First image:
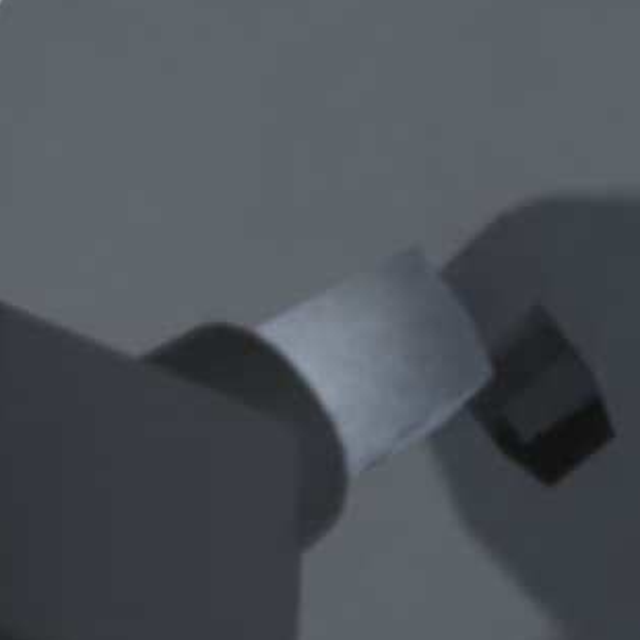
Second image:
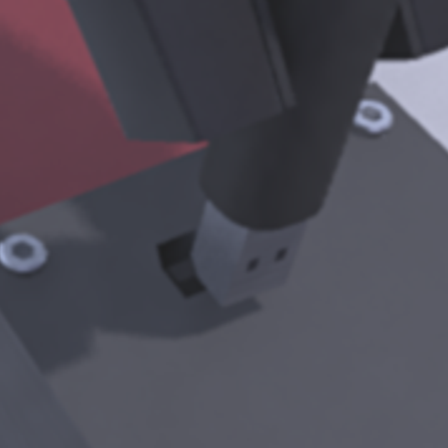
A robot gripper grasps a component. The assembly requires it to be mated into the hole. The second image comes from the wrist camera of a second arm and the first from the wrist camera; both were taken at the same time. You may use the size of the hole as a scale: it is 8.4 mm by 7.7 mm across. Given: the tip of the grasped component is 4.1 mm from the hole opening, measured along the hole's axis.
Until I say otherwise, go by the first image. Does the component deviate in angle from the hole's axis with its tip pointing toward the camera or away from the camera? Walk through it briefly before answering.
Tip at [425, 340]
10 mm back along its center line: [286, 421]
If it were straight, that would be at [295, 412]
The difference has a component of 12.7 px away from the camera
At about 14.29 px/mm, that's 12.7 / 14.29 = 0.9 mm
Its rear end leans asin(0.9 / 10) = 5° that way, so its tip points toward the camera
Final answer: toward

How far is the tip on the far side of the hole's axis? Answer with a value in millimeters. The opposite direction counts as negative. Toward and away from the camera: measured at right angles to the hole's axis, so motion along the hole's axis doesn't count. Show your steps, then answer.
The first image: tip at [425, 340], hole at [537, 403]
The second image: tip at [233, 272], hole at [198, 260]
Let g be the gap along the axis, d the offset away from the first image's camera, and s the offset downward in the first image
s ≈ -5.6 mm
In the first image it looks 3.1 mm out along the axis: 0.67 g + 0.74 d + 0.03 s = 3.1
In the second image it looks 3.7 mm across the axis (right is positive): 0.83 d - 0.56 s = 3.7
Solving: g = 4.1 mm, d = 0.7 mm
Final answer: 0.7

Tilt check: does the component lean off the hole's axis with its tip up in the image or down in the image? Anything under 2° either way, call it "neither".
neither

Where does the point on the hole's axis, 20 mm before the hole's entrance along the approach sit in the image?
[284, 562]

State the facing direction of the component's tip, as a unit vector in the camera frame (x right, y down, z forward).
[0.59, -0.45, 0.67]

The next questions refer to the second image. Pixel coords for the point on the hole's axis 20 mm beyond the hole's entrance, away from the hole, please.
[224, 129]

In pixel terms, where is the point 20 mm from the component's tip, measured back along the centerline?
[279, 131]

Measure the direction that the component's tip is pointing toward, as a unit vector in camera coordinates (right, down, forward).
[-0.08, 0.75, 0.66]

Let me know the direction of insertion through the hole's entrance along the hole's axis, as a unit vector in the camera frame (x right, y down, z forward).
[0.00, 0.72, 0.69]

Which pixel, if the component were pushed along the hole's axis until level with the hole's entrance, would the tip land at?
[227, 297]

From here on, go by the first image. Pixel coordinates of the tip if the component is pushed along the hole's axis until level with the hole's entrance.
[474, 313]
